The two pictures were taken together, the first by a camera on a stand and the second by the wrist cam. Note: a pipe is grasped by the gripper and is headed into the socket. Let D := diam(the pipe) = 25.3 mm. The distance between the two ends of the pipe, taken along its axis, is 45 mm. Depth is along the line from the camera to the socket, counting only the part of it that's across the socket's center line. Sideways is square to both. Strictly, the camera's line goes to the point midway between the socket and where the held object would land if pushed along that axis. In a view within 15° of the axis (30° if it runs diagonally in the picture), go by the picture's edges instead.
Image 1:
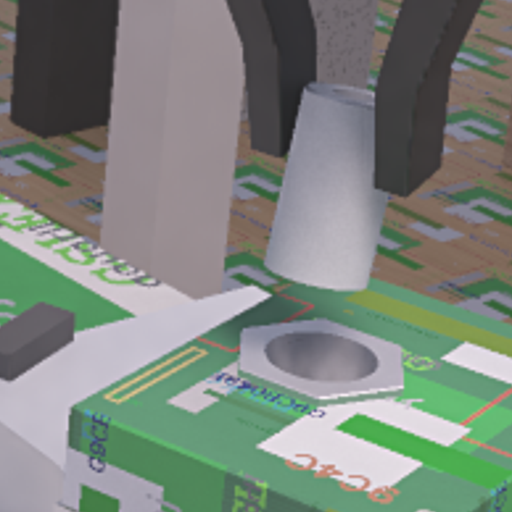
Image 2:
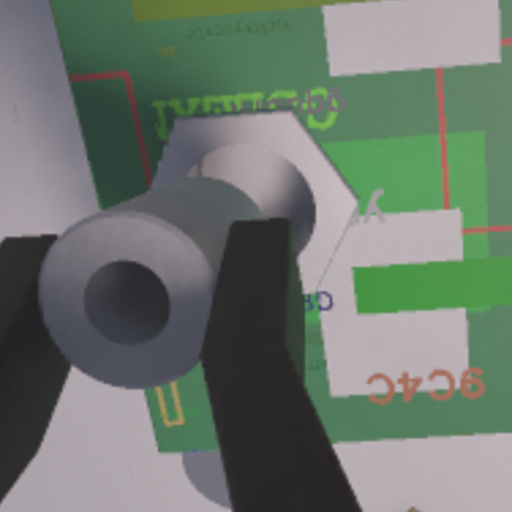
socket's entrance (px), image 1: [321, 356]
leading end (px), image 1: [315, 274]
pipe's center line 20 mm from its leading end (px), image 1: [333, 195]
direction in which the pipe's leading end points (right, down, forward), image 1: [-0.18, 0.95, 0.25]
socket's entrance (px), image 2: [248, 211]
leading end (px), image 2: [203, 245]
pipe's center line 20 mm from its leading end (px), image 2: [175, 267]
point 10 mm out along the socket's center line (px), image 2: [240, 229]
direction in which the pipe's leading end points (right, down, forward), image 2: [0.04, -0.26, 0.96]
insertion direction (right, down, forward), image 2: [0.02, -0.46, 0.89]
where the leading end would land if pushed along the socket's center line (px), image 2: [223, 207]
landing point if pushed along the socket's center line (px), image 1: [306, 348]

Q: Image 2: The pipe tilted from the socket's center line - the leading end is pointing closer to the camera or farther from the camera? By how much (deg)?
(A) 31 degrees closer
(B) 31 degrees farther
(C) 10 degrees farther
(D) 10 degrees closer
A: C

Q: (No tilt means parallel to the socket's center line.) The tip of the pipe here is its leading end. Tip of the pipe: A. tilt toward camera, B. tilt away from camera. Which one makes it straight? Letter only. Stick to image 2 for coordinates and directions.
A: A

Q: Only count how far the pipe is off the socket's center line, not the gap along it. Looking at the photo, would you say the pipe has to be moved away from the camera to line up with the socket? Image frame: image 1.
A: No

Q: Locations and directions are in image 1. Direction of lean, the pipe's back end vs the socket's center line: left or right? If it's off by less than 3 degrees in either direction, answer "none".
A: right

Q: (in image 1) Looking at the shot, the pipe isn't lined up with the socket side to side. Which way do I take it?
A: Right

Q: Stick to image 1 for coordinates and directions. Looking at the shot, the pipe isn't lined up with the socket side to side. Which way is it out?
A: Left
